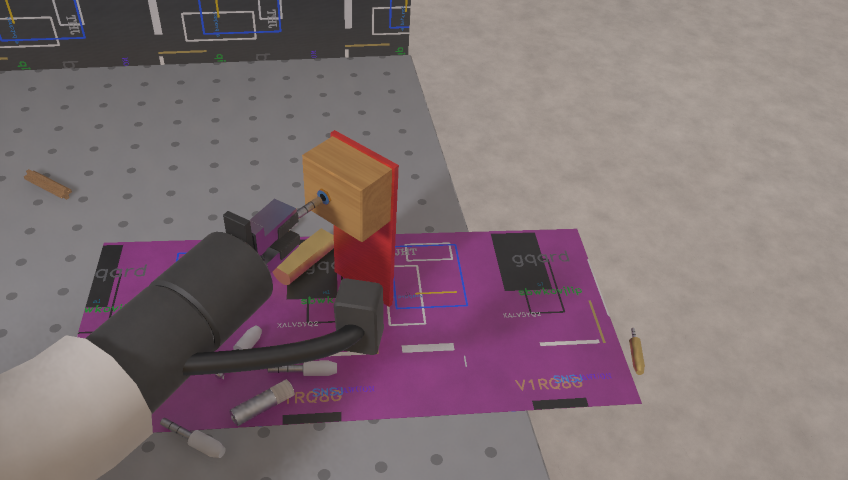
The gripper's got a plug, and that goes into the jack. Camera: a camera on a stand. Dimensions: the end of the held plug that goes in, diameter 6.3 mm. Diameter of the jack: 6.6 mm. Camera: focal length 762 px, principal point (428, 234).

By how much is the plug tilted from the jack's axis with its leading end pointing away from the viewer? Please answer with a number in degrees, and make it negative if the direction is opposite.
0

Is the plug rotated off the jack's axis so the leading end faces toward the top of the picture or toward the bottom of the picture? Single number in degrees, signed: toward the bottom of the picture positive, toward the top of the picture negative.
0

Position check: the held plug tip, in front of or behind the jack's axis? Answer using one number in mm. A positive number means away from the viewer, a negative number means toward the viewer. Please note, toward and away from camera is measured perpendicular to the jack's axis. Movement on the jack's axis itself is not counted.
-0.1
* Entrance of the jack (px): (322, 197)
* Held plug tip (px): (320, 199)
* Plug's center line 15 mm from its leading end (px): (306, 208)
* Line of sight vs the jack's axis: 58 degrees
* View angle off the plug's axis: 58 degrees
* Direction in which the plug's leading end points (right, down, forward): [0.62, -0.51, 0.60]
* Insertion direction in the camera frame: [0.62, -0.51, 0.60]
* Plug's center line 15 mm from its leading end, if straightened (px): (306, 208)
